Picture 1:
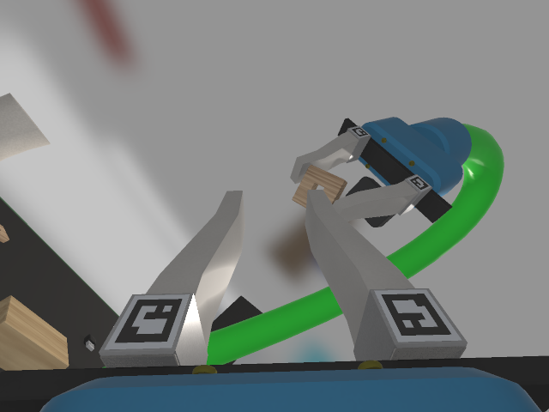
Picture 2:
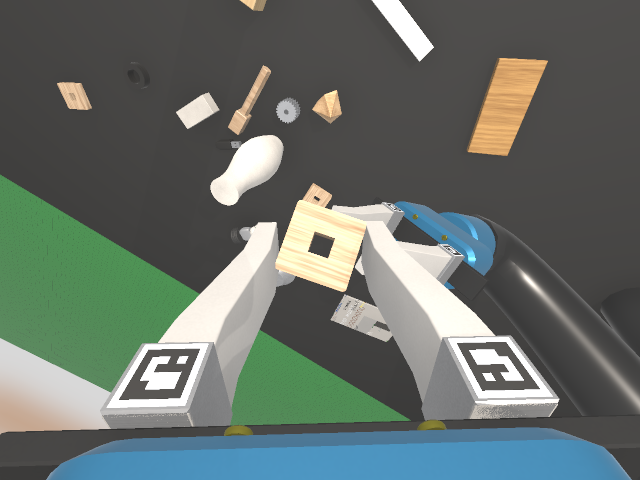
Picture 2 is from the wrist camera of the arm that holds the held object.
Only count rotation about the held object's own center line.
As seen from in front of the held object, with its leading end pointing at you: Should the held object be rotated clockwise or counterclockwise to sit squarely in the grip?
clockwise
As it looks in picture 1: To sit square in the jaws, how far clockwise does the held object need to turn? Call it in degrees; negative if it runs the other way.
+20
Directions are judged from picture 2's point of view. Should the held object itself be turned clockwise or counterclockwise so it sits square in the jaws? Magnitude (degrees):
counterclockwise, 20°
